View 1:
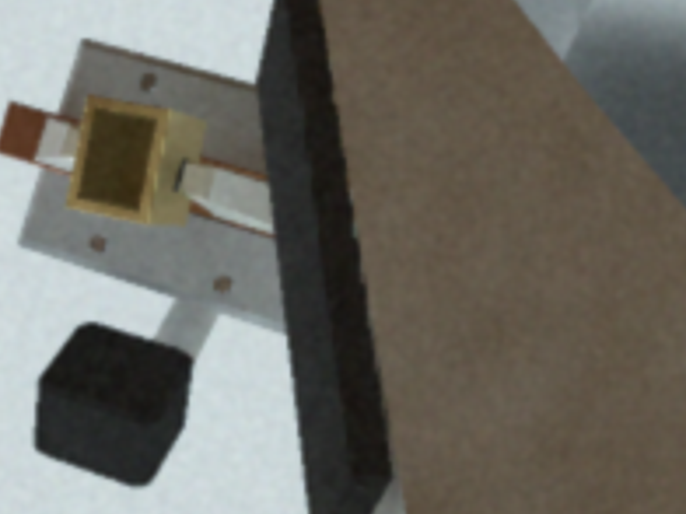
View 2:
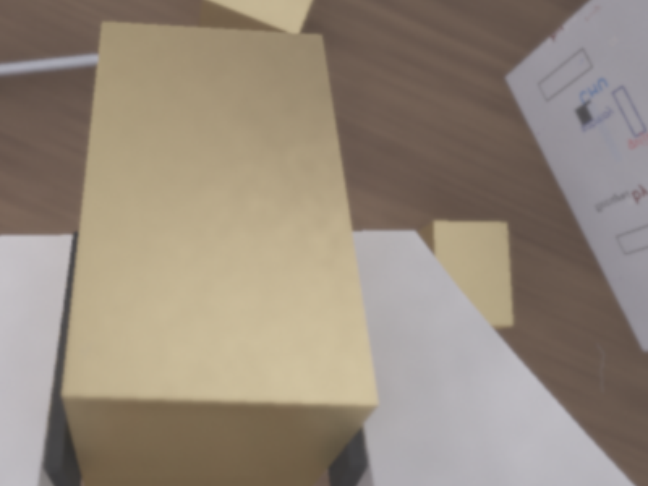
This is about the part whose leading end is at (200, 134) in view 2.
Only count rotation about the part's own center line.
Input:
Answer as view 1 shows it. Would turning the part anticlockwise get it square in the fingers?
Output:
no
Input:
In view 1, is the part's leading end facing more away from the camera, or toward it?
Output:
toward
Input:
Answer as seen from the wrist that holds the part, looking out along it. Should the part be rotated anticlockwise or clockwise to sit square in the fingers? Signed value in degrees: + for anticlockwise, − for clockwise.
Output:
5
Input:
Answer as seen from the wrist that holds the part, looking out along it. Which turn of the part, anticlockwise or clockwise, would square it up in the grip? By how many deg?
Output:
anticlockwise, 5°
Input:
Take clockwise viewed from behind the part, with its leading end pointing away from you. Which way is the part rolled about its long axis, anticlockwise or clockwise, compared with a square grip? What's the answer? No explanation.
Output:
clockwise
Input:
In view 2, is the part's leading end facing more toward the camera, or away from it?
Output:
away
